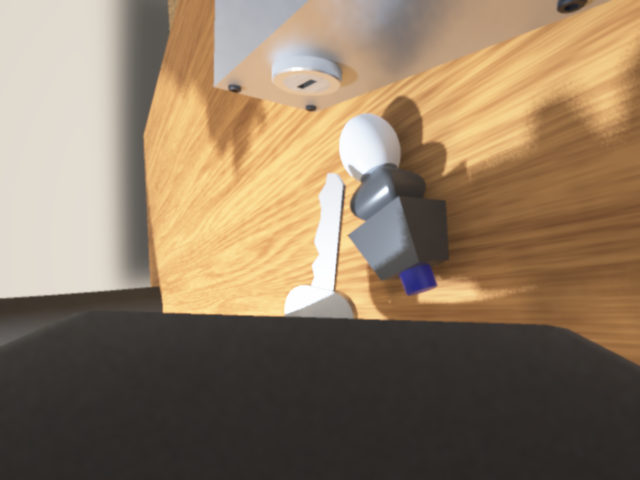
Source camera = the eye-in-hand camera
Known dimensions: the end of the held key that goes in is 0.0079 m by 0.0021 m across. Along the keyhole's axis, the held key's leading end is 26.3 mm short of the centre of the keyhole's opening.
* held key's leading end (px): [333, 174]
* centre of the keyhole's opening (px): [306, 84]
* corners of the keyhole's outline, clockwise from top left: [296, 86], [310, 79], [317, 81], [303, 88]
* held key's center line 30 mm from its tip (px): [323, 277]
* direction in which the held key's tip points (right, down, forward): [0.09, -0.99, -0.07]
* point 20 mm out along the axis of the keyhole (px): [303, 153]
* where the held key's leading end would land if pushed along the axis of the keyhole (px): [338, 77]
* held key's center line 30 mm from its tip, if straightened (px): [327, 277]
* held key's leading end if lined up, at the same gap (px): [302, 174]
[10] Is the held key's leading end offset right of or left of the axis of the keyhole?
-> right
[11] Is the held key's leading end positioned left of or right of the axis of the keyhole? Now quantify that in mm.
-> right, 9 mm
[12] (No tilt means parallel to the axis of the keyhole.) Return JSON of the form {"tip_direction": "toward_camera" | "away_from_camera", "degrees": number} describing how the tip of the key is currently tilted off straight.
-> {"tip_direction": "away_from_camera", "degrees": 2}
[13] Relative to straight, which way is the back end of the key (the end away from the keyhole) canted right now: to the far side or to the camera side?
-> Camera side
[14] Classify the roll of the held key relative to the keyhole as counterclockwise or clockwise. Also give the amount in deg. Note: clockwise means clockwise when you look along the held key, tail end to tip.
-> clockwise, 25 degrees
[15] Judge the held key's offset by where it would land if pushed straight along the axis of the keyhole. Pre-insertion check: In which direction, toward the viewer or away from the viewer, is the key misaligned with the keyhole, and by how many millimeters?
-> Toward the viewer, 6 mm
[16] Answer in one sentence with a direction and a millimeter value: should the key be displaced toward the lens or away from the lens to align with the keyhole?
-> It should be displaced 6 mm away from the lens.
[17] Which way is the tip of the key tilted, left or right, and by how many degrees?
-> Right, 2 degrees
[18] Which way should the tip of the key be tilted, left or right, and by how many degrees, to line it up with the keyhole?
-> Left, 2 degrees
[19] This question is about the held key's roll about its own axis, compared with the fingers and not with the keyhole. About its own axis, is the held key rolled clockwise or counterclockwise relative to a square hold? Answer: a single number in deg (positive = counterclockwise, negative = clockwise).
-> 30
